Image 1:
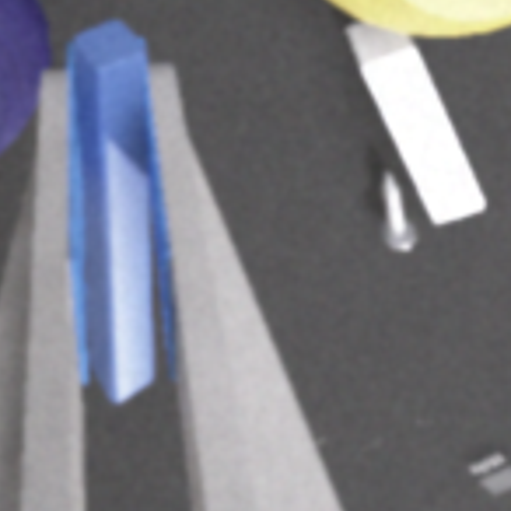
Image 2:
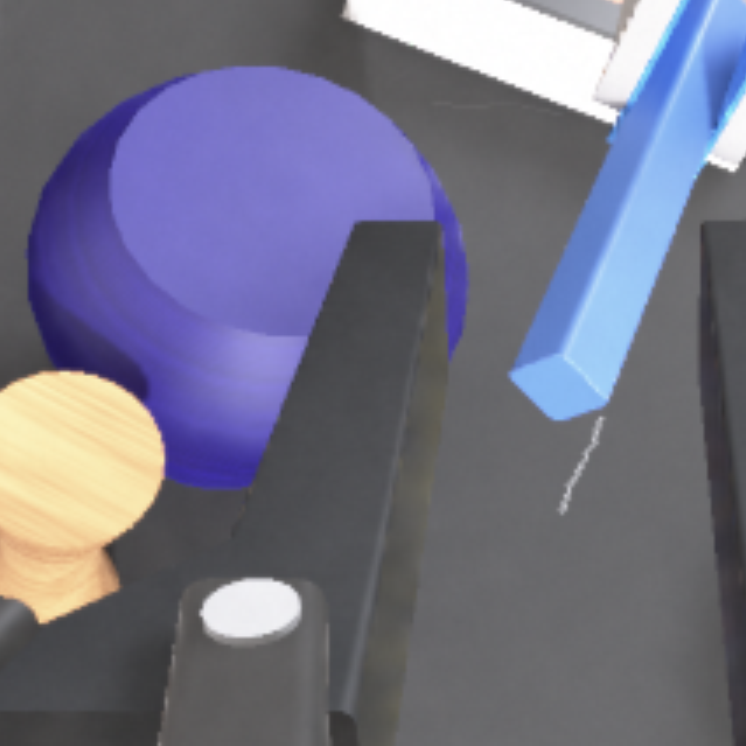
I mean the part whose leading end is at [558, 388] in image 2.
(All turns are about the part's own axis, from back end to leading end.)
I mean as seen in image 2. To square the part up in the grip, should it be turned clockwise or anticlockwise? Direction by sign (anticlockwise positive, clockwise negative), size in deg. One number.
29

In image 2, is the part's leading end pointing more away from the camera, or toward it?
toward

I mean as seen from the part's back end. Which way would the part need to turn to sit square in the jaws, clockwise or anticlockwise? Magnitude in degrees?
29 deg clockwise
